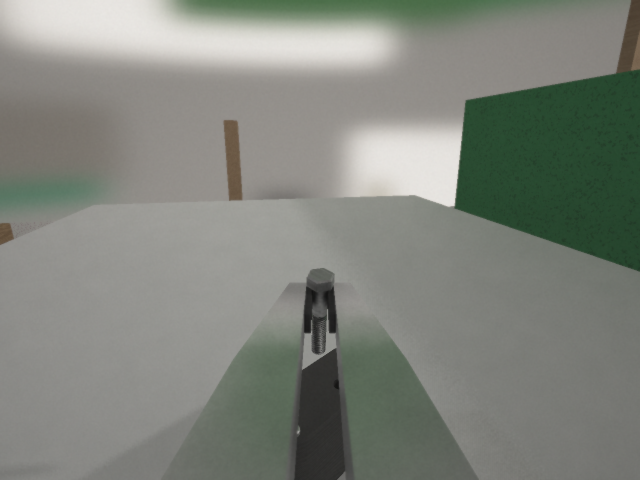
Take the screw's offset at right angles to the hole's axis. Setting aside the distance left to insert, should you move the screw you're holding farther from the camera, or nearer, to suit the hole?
Farther
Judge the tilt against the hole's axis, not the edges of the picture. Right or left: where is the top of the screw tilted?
right
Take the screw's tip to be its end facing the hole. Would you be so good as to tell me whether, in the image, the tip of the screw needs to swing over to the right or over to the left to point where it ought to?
It needs to swing 2° over to the right.
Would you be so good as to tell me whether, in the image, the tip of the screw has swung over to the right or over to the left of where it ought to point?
It has swung 2° over to the left.
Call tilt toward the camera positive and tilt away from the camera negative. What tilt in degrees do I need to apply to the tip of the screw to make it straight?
+11°
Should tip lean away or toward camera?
toward
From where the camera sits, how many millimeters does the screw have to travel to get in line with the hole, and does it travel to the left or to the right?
9.7 mm, to the right
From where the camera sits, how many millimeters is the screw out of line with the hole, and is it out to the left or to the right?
9.7 mm, to the left
